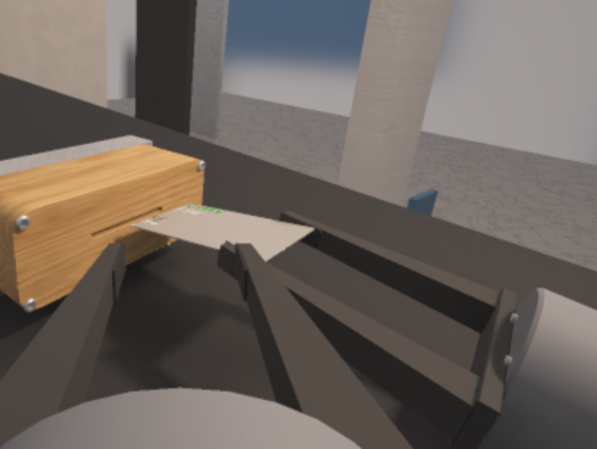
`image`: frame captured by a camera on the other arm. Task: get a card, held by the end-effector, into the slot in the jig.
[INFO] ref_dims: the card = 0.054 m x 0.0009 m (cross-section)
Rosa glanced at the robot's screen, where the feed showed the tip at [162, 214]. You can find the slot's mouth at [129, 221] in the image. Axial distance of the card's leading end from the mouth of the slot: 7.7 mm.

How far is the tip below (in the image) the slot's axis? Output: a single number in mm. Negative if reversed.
-12

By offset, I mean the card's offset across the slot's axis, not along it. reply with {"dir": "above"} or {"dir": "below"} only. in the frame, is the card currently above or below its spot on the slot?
{"dir": "above"}

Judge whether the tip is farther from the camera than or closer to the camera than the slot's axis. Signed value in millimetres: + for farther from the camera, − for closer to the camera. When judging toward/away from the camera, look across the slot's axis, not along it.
17

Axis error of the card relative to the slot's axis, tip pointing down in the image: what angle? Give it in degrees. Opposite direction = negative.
7

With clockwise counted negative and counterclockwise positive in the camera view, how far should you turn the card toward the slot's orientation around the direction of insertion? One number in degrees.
+2°

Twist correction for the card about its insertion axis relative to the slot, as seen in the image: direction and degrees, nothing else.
counterclockwise 2°

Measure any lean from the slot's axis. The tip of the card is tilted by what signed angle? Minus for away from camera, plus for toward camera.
-4°

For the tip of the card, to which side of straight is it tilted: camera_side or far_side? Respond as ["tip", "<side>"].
["tip", "far_side"]

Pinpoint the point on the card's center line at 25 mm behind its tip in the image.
[194, 221]

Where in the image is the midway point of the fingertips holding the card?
[253, 234]

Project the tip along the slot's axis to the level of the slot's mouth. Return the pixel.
[153, 210]
